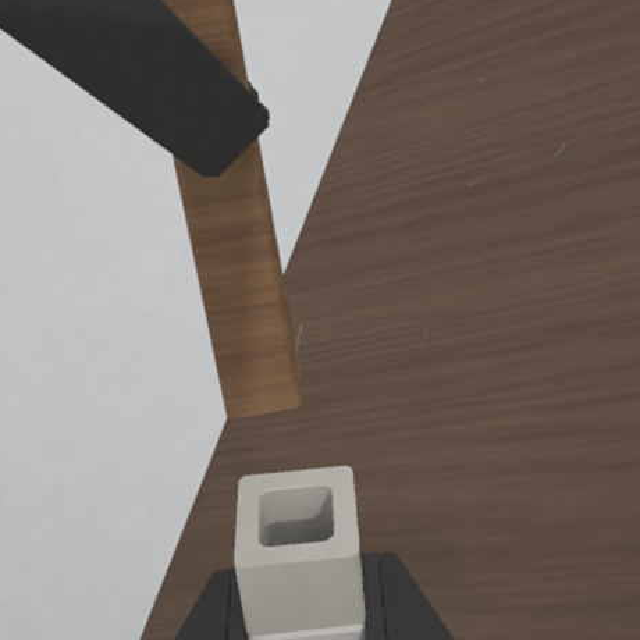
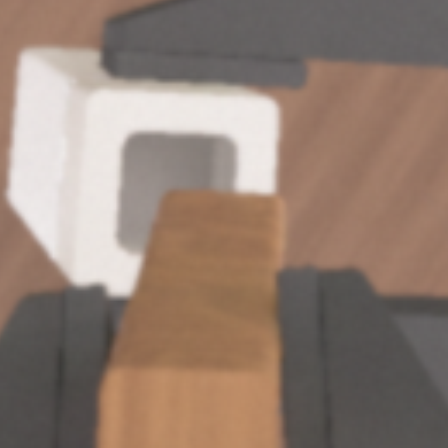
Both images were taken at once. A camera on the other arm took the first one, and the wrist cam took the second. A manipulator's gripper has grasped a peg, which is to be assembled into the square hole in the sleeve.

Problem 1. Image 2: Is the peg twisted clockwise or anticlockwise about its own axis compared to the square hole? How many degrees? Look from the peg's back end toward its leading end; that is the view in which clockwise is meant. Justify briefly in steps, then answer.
Across its leading end, its midline runs from (156, 252) to (282, 257)
Matched to the square hole, that would run from (156, 250) to (282, 259)
So it's rolled about 2° anticlockwise
Answer: Anticlockwise, 2°
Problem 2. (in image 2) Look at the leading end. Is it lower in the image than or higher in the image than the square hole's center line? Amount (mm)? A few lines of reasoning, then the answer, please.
Leading end at (219, 255), square hole at (177, 194)
Gap along the axis ≈ 16.5 mm
Pushed straight in, it lands at (174, 218)
Its miss has a component of 23.9 px toward the bottom of the picture
Scale that way ≈ 15.83 px/mm
Offset = 23.9 / 15.83 = 1.5 mm
Answer: Lower, 1.5 mm
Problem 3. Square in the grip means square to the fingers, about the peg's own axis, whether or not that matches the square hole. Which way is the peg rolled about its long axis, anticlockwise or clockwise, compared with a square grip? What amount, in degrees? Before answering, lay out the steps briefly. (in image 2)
Across its leading end, its midline runs from (156, 252) to (282, 257)
Square in the fingers, that would run from (156, 260) to (282, 250)
So it's rolled about 7° clockwise
Answer: Clockwise, 7°
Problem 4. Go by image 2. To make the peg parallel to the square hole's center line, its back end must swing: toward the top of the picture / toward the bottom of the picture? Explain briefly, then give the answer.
Leading end at (219, 255)
30 mm back along its center line: (198, 388)
If it were straight, that would be at (334, 349)
The difference has a component of 36.0 px toward the bottom of the picture
At about 22.46 px/mm, that's 36.0 / 22.46 = 1.6 mm
Its back end leans asin(1.6 / 30) = 3° that way, so its leading end points toward the top of the picture
Answer: Up
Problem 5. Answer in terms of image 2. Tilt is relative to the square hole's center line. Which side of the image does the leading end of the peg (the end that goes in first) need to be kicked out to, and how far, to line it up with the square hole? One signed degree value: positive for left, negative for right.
12°
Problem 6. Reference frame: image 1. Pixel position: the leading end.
(264, 395)
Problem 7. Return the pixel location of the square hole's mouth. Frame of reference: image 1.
(296, 514)
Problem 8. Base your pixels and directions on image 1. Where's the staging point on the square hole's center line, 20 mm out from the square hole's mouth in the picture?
(276, 365)
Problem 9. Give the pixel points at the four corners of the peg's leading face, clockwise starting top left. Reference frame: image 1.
(229, 384), (301, 371), (302, 407), (225, 420)
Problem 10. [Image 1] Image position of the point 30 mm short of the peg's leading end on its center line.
(207, 98)
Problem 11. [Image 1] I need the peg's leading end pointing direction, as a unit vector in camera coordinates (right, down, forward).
[0.14, 0.95, 0.29]
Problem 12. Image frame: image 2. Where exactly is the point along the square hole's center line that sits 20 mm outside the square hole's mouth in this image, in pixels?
(233, 236)
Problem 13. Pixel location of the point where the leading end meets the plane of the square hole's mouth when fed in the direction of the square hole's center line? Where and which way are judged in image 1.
(282, 515)
